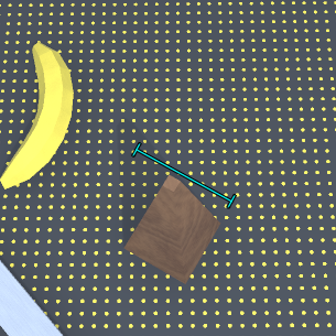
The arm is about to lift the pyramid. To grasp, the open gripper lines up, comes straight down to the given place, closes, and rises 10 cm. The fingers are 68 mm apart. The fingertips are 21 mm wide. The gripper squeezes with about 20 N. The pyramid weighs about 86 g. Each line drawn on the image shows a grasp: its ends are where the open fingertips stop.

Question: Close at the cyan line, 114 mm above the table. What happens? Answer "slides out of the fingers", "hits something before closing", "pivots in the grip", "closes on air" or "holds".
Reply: holds
